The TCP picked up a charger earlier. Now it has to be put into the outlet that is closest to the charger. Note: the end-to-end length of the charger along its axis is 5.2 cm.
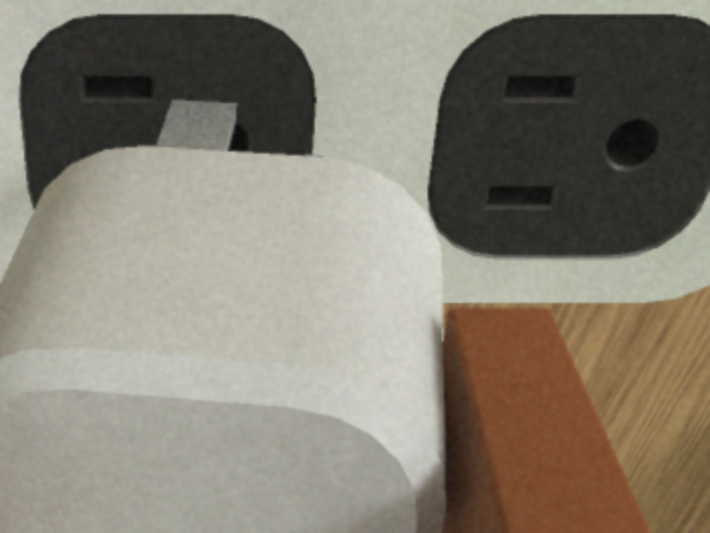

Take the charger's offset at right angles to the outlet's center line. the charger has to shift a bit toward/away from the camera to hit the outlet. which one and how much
away, 1.8 mm
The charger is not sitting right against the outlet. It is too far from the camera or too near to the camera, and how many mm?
Too near to the camera, by 1.8 mm.
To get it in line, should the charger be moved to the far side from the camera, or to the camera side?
To the far side from the camera, 1.8 mm.
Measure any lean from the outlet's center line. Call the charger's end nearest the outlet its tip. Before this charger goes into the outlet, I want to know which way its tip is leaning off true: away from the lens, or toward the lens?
Away from the lens
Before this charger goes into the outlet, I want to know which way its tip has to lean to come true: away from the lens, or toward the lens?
Toward the lens
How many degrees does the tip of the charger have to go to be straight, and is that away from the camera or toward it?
2°, toward the camera
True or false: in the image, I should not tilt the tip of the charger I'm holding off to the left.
False
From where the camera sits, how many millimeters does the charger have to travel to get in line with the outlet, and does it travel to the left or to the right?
8.9 mm, to the left
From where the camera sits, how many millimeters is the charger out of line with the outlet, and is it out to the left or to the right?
8.9 mm, to the right
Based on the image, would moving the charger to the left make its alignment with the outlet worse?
No
